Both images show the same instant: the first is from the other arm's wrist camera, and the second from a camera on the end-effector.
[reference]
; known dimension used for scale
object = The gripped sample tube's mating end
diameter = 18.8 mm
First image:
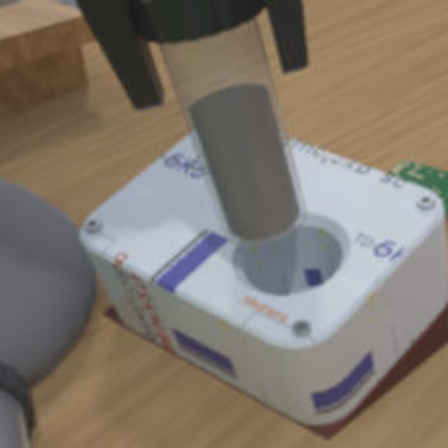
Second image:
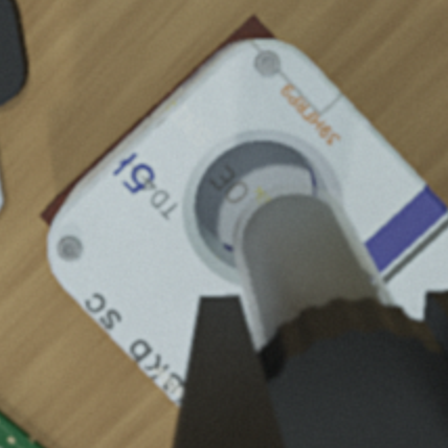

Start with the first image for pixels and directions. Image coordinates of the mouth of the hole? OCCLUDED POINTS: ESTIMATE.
[290, 252]

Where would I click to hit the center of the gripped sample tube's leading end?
[266, 226]

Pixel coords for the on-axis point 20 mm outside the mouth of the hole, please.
[271, 176]

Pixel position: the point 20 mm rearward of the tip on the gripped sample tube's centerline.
[239, 135]

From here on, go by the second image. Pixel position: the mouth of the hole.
[263, 209]

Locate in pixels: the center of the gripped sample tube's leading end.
[291, 236]

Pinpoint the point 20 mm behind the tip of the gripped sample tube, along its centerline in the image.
[314, 297]

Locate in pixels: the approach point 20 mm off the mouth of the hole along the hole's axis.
[277, 234]

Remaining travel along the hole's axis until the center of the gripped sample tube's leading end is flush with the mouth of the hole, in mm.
6 mm

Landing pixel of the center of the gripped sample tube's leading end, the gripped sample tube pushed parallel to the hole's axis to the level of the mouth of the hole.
[286, 229]

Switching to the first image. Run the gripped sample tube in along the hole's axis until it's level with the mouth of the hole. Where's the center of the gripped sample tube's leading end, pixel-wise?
[272, 246]

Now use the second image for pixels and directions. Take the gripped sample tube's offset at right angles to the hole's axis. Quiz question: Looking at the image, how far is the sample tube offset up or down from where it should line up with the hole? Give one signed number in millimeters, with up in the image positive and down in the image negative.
-3 mm

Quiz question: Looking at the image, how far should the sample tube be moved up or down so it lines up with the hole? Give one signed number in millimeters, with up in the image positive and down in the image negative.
+3 mm

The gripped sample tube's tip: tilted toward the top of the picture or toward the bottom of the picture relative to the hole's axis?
up

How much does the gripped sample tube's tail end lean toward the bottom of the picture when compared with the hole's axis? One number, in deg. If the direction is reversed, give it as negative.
13

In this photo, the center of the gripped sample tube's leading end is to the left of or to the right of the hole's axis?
right

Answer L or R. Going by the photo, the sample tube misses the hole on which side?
R

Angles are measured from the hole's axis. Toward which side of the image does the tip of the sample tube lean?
Left

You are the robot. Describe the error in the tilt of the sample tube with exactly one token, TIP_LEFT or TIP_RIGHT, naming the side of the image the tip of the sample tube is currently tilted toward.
TIP_LEFT

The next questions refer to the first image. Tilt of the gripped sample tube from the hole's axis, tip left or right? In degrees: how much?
1 degree right

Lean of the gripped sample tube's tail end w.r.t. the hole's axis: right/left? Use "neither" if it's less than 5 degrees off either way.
neither
